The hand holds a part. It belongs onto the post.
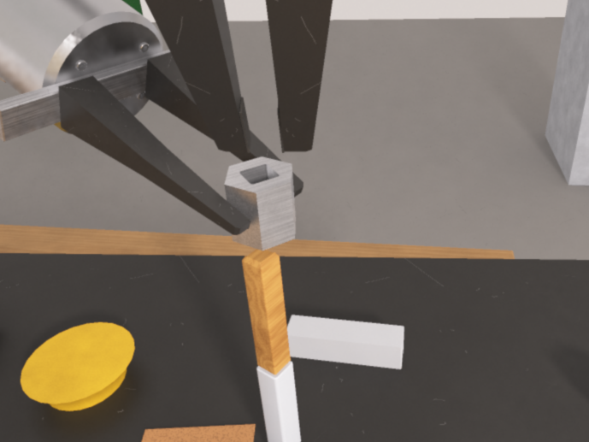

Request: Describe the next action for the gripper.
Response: Roll the part 22° counterclockwise, as seen from its top. Shift the part 4 mm left. Then push it straight on.
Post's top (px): (260, 254)
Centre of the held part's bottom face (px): (265, 230)
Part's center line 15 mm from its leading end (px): (262, 201)
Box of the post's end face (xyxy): [243, 245, 276, 264]
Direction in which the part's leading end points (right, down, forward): [0.02, 0.85, 0.53]
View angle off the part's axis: 55°
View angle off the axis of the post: 55°
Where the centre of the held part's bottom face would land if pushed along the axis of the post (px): (267, 253)
